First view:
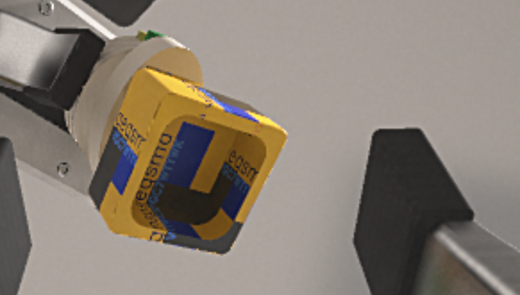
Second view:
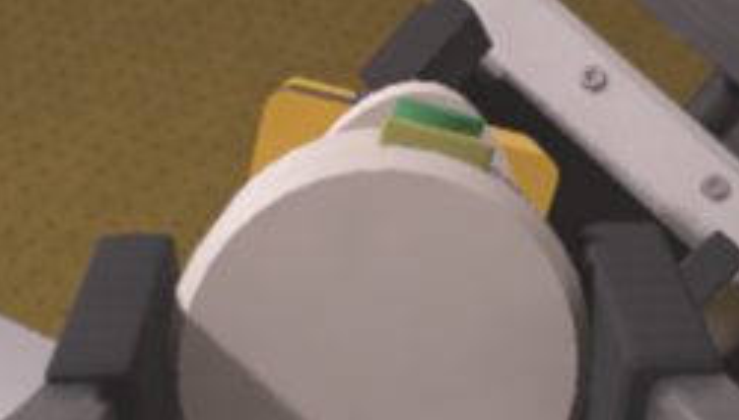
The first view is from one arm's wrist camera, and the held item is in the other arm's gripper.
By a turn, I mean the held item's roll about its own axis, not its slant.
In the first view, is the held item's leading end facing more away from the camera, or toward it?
Toward
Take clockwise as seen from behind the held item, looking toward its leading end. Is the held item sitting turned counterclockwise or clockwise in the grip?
Clockwise
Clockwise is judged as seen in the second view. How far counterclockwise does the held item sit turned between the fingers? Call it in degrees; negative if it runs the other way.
-15
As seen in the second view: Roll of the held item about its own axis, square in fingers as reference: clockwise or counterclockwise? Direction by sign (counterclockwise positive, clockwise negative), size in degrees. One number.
-15
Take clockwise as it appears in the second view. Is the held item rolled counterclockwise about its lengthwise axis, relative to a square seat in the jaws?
No
